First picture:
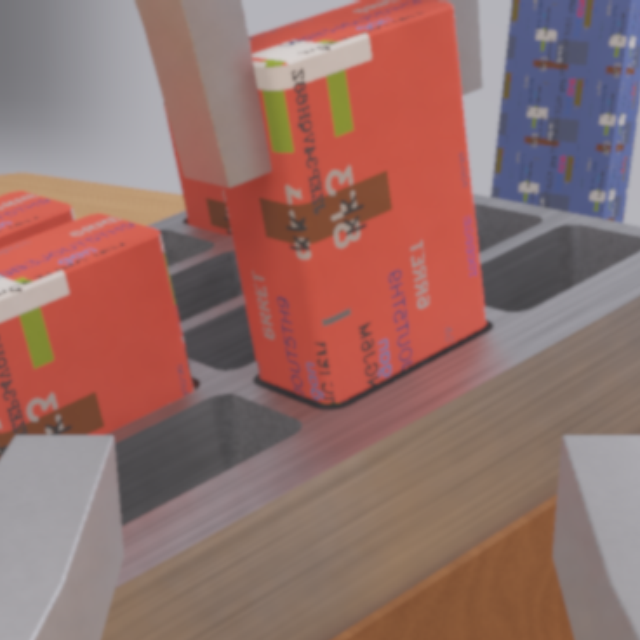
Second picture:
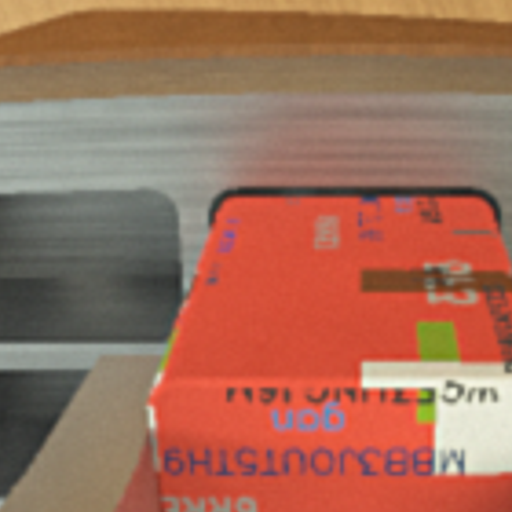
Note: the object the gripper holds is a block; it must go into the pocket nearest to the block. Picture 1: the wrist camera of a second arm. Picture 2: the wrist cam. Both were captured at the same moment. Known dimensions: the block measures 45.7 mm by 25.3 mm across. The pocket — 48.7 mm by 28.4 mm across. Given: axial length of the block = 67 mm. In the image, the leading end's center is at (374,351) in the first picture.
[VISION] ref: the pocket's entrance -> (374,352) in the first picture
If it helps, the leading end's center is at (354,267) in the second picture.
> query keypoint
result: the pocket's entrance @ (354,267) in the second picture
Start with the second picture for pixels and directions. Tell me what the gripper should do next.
It's lined up and straight, so slide it straight in.
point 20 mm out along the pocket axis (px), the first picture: (361,263)
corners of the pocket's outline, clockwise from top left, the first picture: (243,380), (410,298), (503,324), (332,415)
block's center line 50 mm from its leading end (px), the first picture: (340,117)
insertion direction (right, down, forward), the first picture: [0.14, 0.86, 0.48]
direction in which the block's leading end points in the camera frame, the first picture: [0.14, 0.86, 0.48]
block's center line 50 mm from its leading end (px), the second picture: (353,409)
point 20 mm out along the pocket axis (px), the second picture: (354,314)
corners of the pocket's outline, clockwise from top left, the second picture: (207,187), (502,187), (494,343), (216,343)
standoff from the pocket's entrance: 0.2 mm
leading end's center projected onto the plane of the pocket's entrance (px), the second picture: (354,267)
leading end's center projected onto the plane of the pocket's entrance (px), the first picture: (374,352)
